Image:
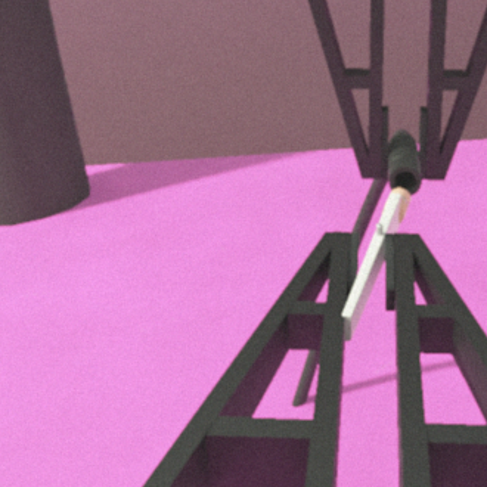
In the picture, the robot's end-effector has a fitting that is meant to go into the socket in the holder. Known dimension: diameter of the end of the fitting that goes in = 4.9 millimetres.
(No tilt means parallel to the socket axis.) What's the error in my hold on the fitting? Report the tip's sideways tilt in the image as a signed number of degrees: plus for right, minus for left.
11°

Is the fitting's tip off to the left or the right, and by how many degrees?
The right, 11°

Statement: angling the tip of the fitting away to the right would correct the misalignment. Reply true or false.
false

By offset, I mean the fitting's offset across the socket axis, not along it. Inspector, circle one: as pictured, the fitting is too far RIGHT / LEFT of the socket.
Left

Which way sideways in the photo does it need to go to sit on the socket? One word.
right
